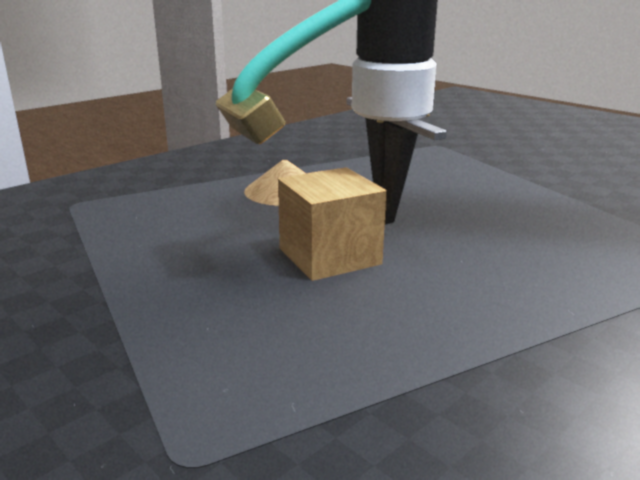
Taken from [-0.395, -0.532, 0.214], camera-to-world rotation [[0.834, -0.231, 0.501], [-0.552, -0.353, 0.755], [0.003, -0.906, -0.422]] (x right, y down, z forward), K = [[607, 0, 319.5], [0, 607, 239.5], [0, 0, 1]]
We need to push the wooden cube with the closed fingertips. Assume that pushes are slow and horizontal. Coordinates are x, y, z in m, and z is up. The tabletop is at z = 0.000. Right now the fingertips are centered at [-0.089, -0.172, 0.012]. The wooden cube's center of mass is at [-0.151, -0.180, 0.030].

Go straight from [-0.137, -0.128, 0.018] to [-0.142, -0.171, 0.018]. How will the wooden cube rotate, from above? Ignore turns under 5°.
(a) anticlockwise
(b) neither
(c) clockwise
c
